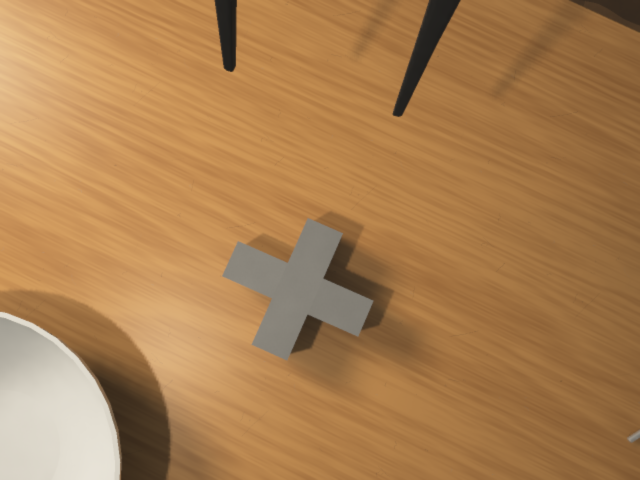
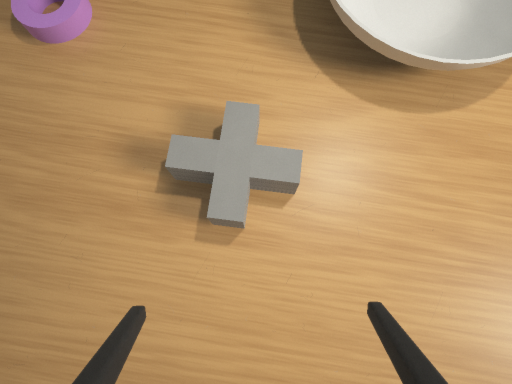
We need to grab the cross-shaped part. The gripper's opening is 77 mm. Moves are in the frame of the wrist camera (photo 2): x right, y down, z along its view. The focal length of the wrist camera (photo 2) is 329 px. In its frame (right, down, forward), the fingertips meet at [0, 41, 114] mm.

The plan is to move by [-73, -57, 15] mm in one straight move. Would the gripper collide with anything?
No
